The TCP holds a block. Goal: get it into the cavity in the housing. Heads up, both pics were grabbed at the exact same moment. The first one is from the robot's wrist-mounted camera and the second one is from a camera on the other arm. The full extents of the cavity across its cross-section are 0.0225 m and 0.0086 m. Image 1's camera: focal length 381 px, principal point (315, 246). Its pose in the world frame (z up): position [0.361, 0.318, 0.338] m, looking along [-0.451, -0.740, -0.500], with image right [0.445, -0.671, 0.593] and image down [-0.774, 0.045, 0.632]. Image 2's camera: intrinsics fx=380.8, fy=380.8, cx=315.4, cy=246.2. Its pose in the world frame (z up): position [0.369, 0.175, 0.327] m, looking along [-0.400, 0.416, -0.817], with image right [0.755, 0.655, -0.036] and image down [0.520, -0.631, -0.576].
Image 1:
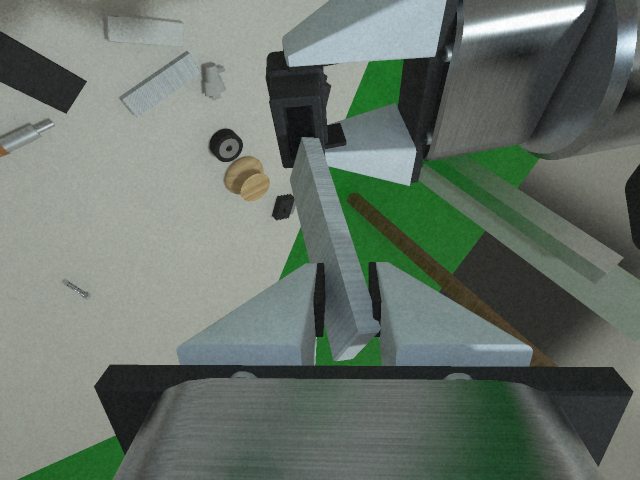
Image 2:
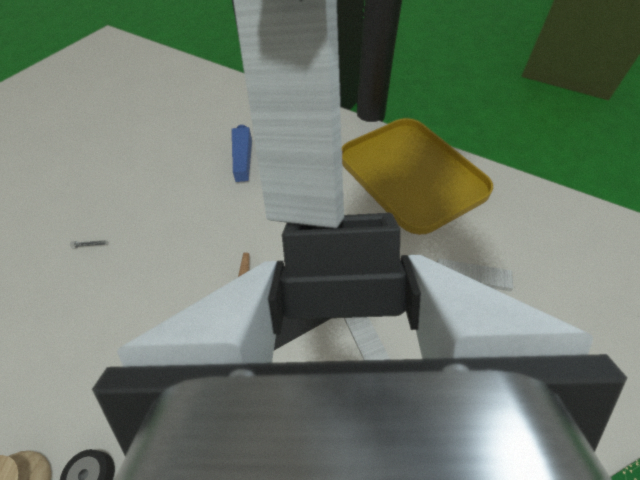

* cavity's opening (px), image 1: (299, 136)
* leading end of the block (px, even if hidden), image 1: (303, 158)
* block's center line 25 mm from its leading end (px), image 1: (318, 213)
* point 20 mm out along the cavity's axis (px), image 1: (300, 181)
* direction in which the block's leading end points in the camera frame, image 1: [-0.21, -0.82, 0.53]
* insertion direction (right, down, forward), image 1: [-0.03, -0.85, 0.53]
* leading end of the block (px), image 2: (305, 220)
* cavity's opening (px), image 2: (339, 222)
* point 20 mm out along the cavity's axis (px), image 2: (336, 145)
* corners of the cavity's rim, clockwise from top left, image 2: (299, 220), (380, 216), (384, 225), (296, 229)
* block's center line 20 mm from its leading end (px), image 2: (298, 145)
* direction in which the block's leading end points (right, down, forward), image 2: [0.07, 0.86, 0.50]
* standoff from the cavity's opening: 1.1 mm
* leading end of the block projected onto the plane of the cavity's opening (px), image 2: (305, 224)
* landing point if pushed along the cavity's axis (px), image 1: (303, 156)

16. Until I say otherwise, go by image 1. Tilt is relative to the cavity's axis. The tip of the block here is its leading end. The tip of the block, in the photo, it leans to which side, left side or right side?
left

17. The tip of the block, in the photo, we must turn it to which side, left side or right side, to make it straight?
right

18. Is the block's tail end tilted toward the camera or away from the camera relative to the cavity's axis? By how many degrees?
toward, 1°

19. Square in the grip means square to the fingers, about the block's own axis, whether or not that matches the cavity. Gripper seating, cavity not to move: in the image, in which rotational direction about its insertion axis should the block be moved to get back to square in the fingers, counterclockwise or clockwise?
Counterclockwise

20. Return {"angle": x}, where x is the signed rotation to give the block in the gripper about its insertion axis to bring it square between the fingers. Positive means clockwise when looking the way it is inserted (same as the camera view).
{"angle": -20}

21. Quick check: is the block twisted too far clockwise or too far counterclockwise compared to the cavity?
clockwise

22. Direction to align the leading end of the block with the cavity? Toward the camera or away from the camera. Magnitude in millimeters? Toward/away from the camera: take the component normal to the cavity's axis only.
toward, 9.2 mm

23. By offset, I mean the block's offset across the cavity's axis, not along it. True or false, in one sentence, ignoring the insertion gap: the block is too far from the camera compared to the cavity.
True, it is too far from the camera.
